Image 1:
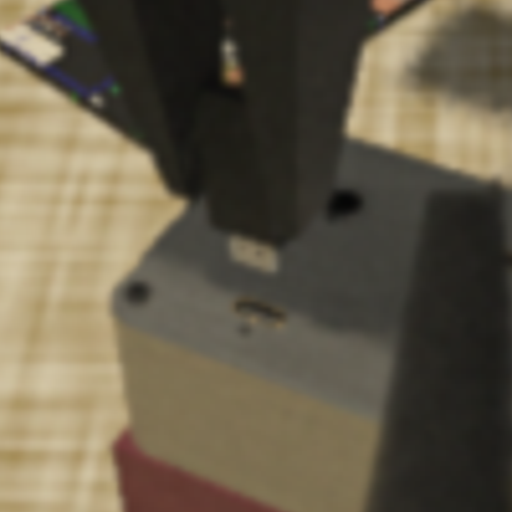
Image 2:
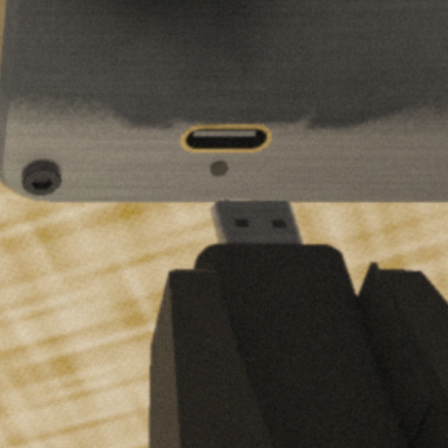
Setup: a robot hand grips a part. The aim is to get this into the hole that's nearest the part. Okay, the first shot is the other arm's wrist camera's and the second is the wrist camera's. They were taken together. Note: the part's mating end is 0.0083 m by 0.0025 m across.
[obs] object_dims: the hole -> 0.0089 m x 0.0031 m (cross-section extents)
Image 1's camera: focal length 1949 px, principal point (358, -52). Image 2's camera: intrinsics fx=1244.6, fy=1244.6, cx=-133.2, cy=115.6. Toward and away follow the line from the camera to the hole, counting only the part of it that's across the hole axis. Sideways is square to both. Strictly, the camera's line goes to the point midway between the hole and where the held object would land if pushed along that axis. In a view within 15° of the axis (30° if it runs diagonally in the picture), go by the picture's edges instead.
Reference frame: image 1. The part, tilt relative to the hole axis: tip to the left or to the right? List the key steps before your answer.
Tip at (256, 260)
30 mm back along its center line: (236, 118)
If it were straight, that would be at (242, 114)
The difference has a component of 6.2 px to the left
At about 6.78 px/mm, that's 6.2 / 6.78 = 0.9 mm
Its rear end leans asin(0.9 / 30) = 2° that way, so its tip points to the right
Answer: Right
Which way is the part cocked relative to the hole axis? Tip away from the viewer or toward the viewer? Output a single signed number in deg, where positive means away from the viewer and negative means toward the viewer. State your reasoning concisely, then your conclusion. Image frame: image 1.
Tip at (256, 260)
30 mm back along its center line: (236, 118)
If it were straight, that would be at (242, 114)
The difference has a component of 3.1 px toward the viewer
At about 4.37 px/mm, that's 3.1 / 4.37 = 0.7 mm
Its rear end leans asin(0.7 / 30) = 1° that way, so its tip points away from the viewer
Answer: 1
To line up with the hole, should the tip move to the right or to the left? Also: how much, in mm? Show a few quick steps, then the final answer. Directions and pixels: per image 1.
Tip at (256, 260), hole at (259, 312)
Gap along the axis ≈ 10.9 mm
Pushed straight in, it lands at (261, 309)
Its miss has a component of 2.4 px to the right
Scale that way ≈ 6.26 px/mm
Offset = 2.4 / 6.26 = 0.4 mm
Answer: 0.4 mm left
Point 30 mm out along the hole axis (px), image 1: (245, 172)
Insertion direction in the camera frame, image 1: [0.04, 0.81, 0.58]
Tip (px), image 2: (250, 207)
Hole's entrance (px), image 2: (226, 138)
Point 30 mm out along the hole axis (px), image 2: (297, 364)
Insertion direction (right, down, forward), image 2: [0.00, -0.67, 0.74]
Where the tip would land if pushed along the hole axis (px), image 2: (227, 134)
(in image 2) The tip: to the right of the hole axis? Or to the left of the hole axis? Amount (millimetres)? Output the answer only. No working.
0.3 mm right
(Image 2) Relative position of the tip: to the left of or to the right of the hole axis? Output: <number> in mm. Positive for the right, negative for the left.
0.3
